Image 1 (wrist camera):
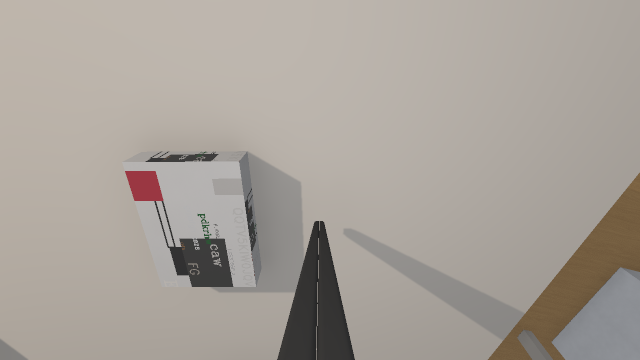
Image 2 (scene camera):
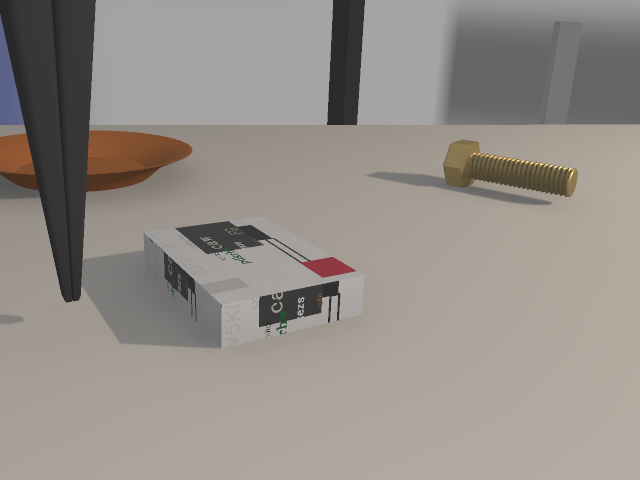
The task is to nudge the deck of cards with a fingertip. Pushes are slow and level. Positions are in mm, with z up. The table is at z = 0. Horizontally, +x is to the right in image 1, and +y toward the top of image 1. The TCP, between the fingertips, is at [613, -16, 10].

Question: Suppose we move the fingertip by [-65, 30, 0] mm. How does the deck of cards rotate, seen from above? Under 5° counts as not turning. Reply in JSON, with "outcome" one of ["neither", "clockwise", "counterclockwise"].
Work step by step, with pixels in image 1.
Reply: The push goes from [319, 224] to [202, 176].
In image 1, it goes mostly left.
The center of mass is at [202, 223].
The push's line passes above the center of mass.
Pushing left, above the center of mass, turns it counterclockwise.
Answer: {"outcome": "counterclockwise"}

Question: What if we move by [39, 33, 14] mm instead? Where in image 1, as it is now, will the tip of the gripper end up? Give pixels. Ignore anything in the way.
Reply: [397, 184]
